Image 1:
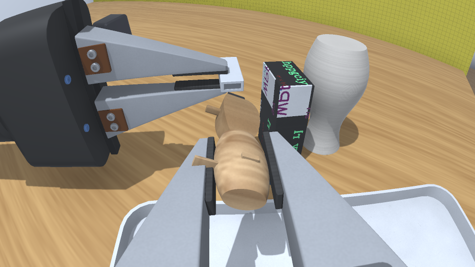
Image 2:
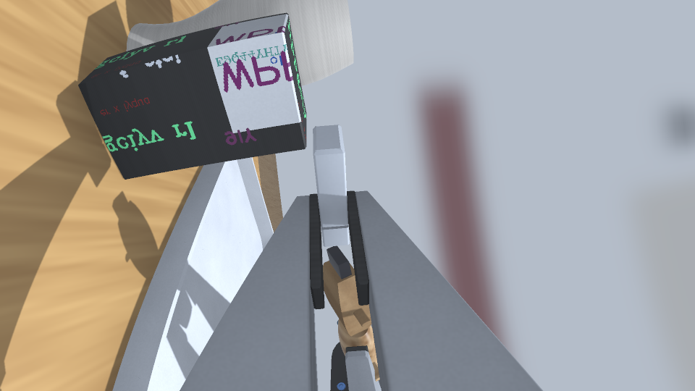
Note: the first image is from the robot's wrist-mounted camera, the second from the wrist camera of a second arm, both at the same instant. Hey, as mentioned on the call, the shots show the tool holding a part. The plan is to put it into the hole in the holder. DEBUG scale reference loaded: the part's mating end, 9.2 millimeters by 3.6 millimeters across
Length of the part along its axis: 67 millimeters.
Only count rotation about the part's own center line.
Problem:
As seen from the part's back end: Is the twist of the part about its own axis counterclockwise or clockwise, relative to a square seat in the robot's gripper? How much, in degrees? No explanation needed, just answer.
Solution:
Clockwise, 27 deg
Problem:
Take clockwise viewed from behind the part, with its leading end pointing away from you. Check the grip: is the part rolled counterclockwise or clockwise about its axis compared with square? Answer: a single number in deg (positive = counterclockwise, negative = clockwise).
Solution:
-27
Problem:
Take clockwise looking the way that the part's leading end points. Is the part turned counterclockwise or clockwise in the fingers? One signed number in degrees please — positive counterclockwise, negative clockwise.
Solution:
-27
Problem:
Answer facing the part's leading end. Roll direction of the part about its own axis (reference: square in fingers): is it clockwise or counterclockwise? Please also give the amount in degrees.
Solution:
Counterclockwise, 27 deg
